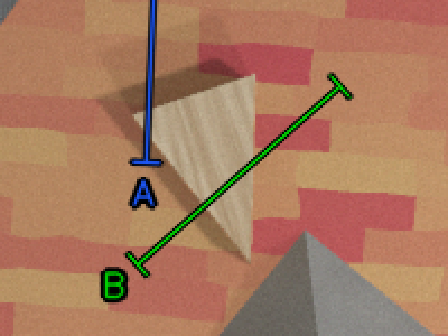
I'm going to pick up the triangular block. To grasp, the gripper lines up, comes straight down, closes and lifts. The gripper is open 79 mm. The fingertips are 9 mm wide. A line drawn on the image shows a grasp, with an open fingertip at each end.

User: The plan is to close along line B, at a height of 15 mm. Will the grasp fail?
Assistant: No
